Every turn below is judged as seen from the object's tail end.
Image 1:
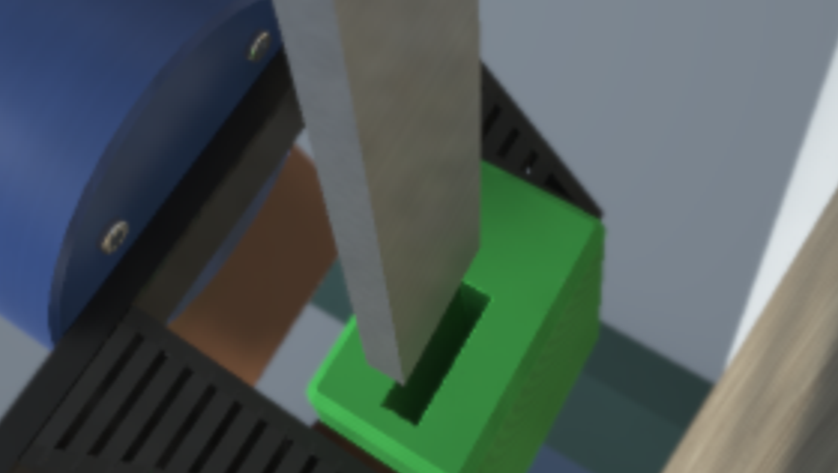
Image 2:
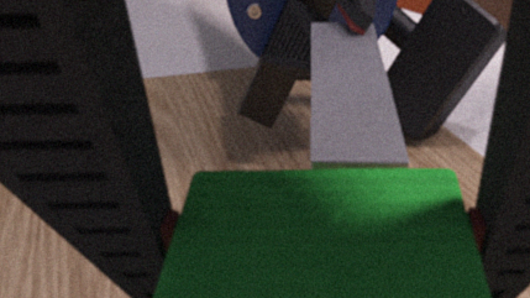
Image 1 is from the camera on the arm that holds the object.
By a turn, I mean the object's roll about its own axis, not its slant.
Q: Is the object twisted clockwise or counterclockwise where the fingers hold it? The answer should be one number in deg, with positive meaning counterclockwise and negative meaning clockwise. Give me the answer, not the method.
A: -30
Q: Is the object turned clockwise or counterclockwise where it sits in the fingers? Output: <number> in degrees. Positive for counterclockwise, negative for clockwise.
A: -30
